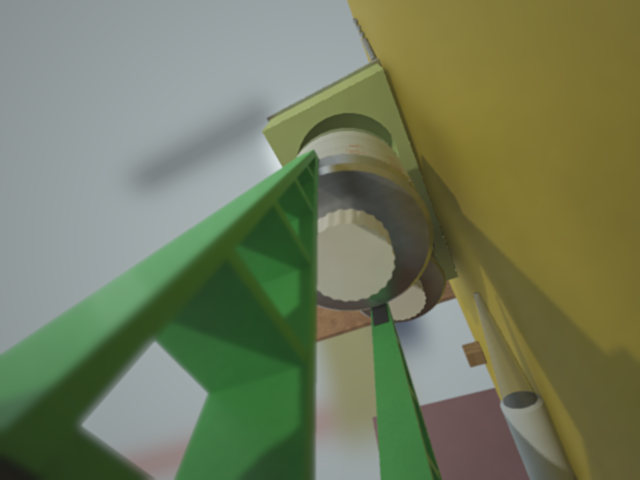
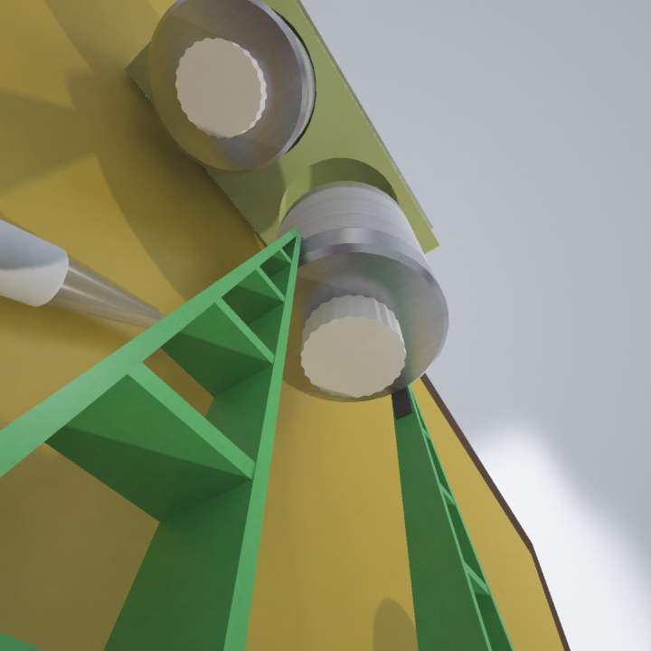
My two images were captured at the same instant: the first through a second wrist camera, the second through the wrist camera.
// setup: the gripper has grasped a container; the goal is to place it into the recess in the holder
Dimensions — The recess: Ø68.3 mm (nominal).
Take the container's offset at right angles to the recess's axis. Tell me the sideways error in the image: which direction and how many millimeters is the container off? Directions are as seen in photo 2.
Right, 2 mm
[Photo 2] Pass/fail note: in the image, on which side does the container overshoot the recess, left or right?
Right
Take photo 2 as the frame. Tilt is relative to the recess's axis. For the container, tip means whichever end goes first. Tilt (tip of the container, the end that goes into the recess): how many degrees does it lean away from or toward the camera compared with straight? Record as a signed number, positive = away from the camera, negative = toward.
-3°
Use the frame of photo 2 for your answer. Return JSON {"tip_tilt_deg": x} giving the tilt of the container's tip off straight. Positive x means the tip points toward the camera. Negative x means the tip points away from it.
{"tip_tilt_deg": 3}
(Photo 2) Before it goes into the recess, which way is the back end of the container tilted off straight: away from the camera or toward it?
The back end is tilted 3° away from the camera.
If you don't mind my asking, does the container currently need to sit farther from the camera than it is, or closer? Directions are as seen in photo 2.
closer
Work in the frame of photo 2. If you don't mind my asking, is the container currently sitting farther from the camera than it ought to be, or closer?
farther
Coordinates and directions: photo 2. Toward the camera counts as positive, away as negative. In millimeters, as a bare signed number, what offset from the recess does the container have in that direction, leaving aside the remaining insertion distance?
-1
